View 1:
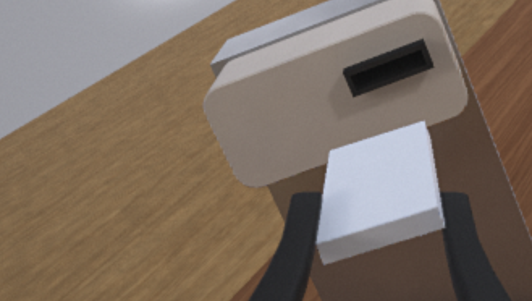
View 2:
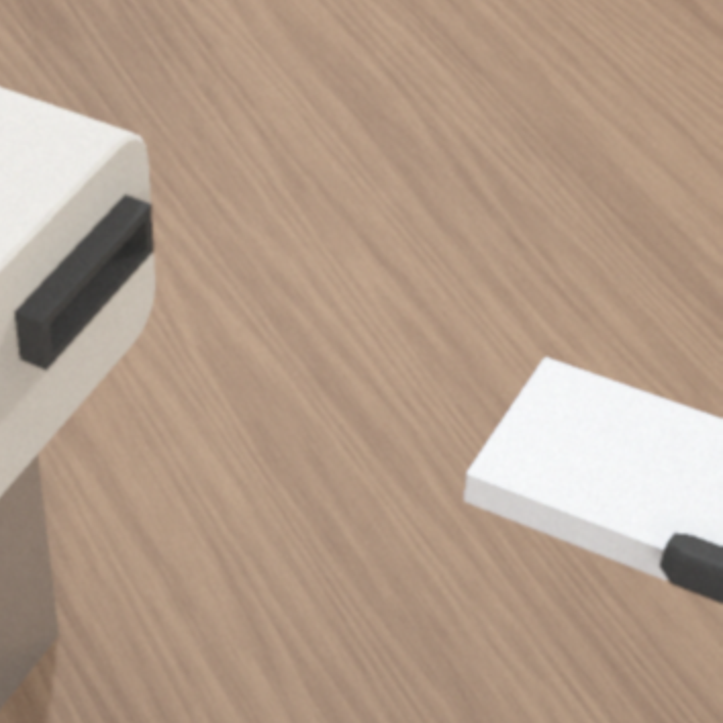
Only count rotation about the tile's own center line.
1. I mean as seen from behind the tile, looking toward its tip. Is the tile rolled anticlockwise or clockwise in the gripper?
Anticlockwise

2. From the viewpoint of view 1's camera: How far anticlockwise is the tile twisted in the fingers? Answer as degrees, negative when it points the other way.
19

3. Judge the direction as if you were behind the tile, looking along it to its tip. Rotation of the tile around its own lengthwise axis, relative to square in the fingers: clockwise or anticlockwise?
Anticlockwise
